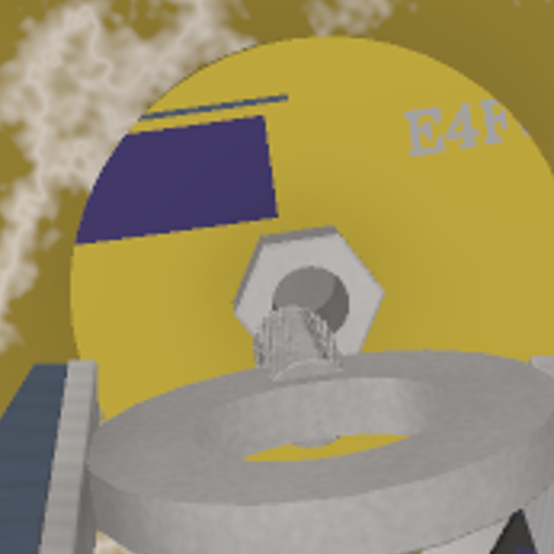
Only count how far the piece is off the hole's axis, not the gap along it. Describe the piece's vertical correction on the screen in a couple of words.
Move it up
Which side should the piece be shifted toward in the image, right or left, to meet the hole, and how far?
Right, 3.2 mm
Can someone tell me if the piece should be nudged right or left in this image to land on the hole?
It should be nudged right.
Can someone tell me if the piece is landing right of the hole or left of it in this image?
It's landing left of it.
